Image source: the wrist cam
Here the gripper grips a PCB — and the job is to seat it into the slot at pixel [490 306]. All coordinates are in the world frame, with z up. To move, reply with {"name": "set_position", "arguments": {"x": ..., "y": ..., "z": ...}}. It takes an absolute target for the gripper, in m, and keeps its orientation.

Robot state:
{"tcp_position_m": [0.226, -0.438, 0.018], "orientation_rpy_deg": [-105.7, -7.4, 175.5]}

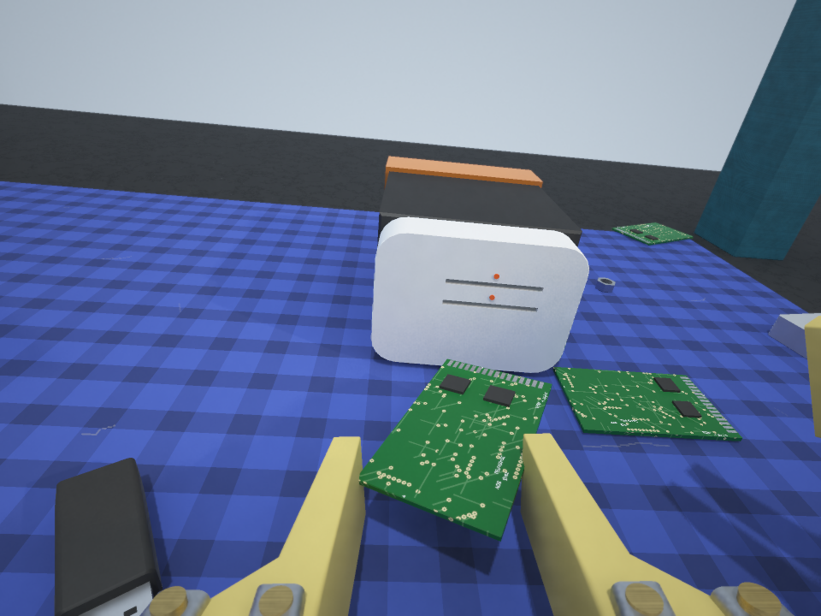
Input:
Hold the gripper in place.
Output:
{"name": "set_position", "arguments": {"x": 0.226, "y": -0.438, "z": 0.018}}
